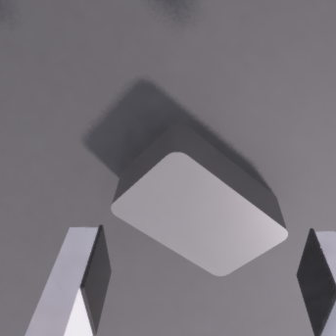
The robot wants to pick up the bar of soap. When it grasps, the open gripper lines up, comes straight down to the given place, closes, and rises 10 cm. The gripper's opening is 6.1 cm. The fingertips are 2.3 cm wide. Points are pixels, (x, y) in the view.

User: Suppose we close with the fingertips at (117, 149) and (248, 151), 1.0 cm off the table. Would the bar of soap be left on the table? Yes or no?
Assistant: Yes
